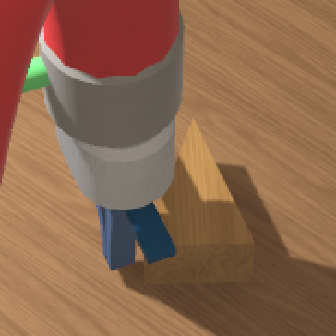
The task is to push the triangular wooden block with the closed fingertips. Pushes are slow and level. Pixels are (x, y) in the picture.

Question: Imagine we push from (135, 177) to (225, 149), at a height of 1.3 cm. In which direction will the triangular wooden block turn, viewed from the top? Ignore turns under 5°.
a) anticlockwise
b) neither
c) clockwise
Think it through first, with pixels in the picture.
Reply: In the picture, it goes mostly right.
The center of mass is at (196, 221). Projected to the push's height, it's at (195, 228).
The push's line passes above the center of mass.
Pushing right, above the center of mass, turns it clockwise.
Answer: c
